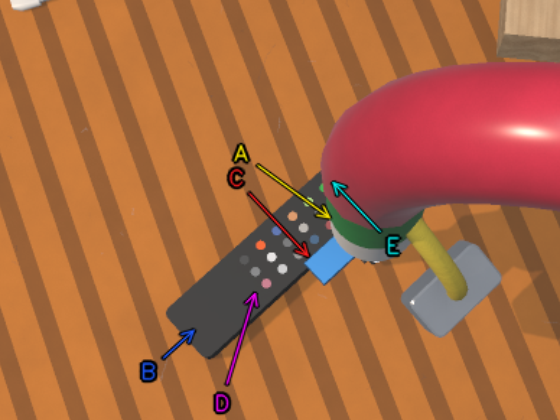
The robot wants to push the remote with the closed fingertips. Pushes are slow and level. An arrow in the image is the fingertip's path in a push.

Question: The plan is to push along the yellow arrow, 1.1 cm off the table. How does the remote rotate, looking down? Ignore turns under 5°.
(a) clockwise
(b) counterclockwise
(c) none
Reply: a
